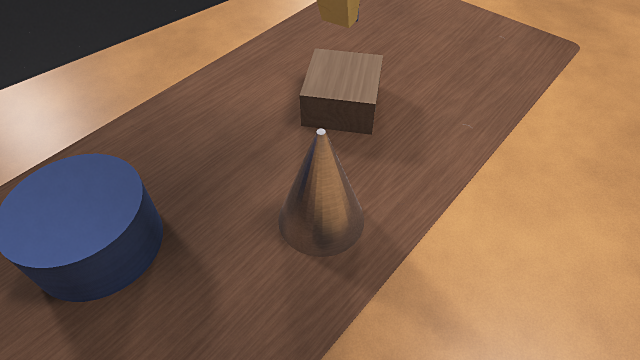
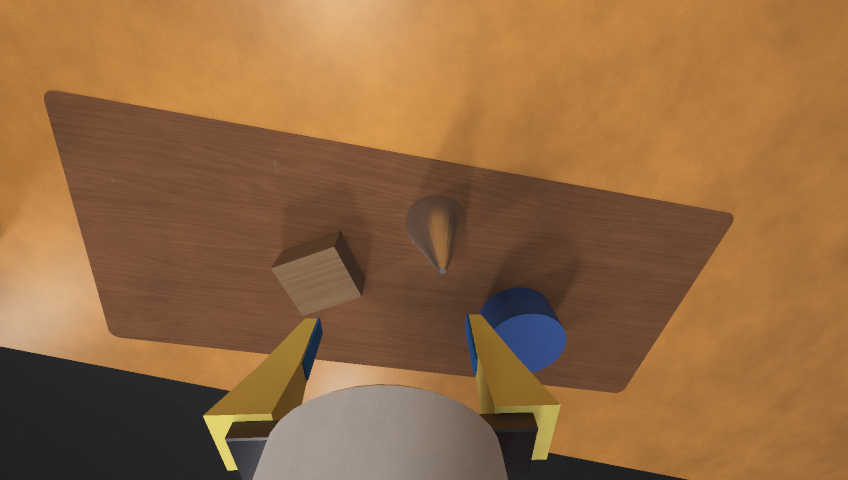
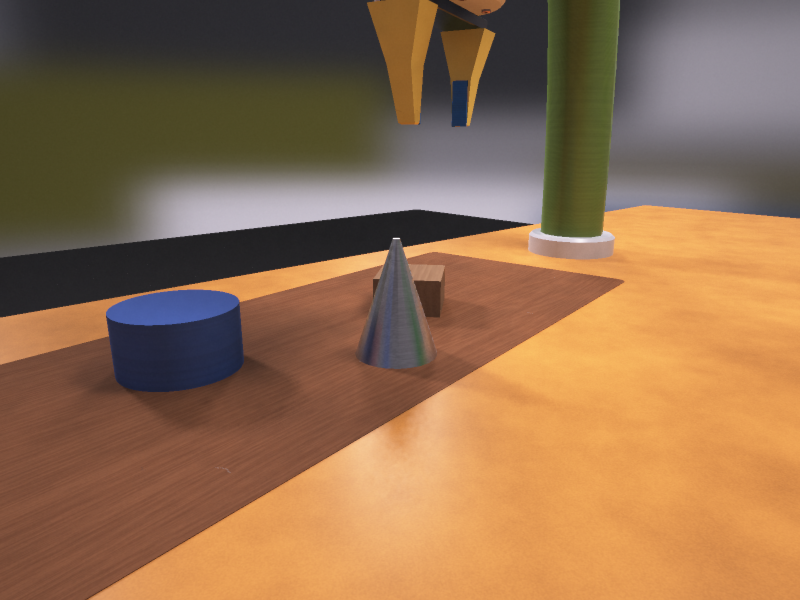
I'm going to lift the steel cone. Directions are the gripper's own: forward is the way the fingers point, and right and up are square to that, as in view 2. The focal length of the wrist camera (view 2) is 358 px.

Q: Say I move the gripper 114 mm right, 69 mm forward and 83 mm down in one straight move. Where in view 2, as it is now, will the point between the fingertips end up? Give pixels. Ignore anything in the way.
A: [560, 343]

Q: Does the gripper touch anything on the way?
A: No

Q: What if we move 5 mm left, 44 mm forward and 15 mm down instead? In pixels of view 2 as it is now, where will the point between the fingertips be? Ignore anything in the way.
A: [389, 291]

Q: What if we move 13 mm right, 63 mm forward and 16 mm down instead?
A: [421, 273]

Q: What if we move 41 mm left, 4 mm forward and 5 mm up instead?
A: [300, 311]
